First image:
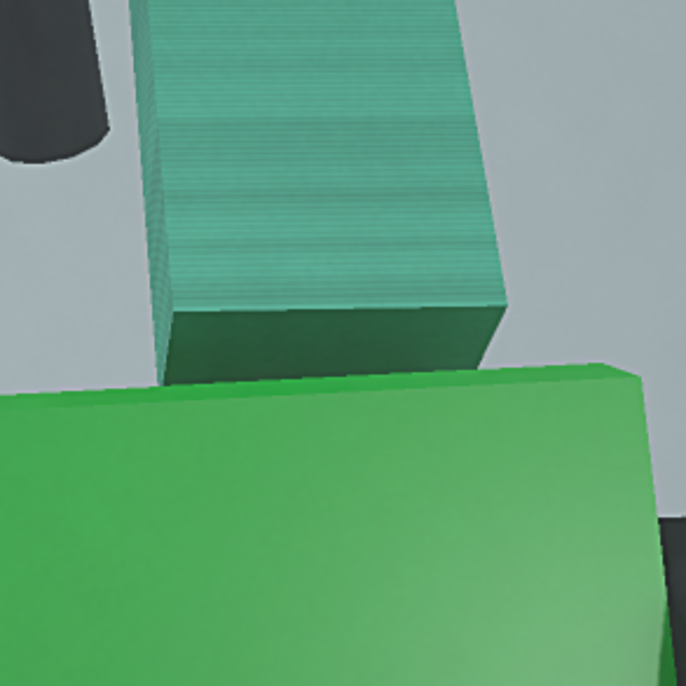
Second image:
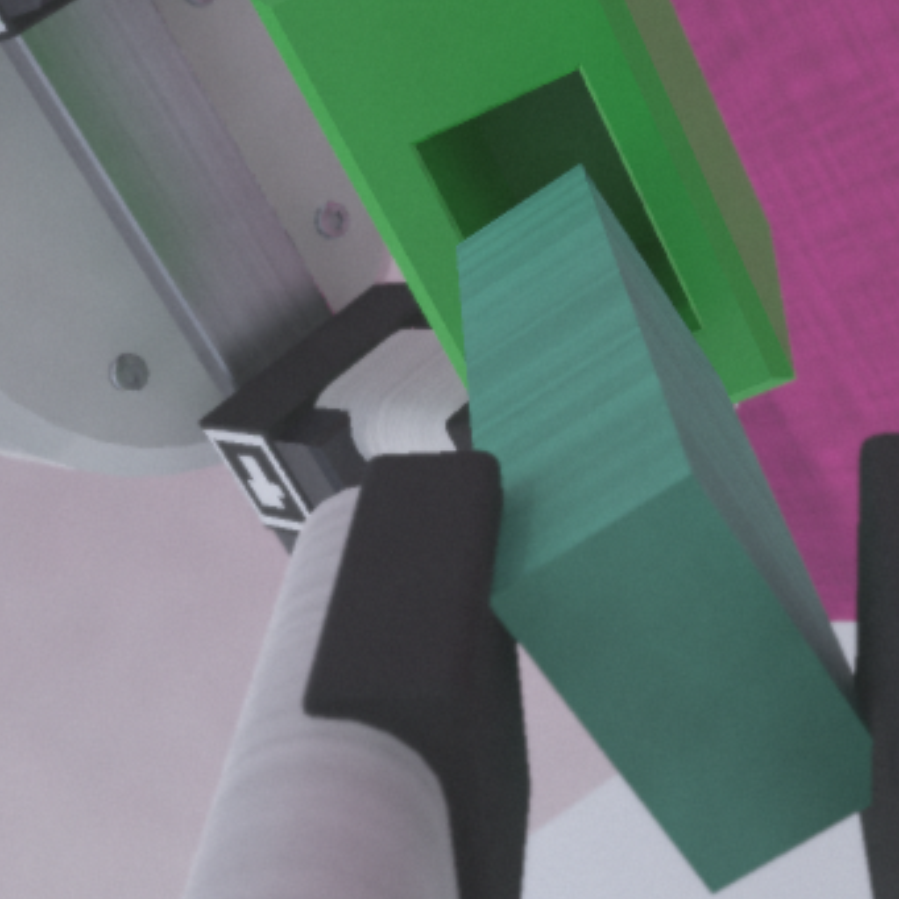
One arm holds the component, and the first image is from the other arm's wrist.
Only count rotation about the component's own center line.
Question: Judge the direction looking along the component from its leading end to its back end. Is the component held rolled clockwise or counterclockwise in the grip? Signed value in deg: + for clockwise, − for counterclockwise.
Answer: 29.3

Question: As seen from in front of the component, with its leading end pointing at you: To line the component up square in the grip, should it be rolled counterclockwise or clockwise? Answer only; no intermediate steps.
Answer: counterclockwise

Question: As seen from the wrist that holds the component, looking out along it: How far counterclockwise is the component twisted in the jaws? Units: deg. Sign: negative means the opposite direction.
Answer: 29.3

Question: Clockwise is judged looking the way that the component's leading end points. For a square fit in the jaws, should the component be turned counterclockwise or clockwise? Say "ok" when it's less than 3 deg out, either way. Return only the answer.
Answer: clockwise
